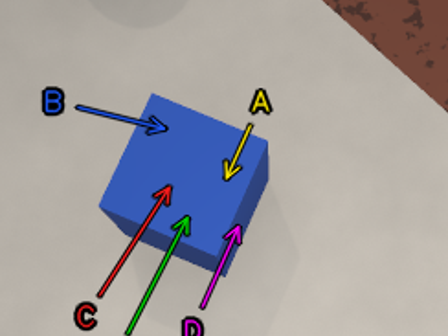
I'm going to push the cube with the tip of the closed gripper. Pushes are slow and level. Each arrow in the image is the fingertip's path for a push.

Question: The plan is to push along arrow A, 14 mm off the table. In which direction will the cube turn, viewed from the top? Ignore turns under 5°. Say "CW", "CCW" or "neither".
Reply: CW

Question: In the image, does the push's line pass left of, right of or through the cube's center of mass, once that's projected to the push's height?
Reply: Right of it

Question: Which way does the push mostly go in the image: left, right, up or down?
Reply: down

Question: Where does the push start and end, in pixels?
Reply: From (250, 125) to (226, 177)
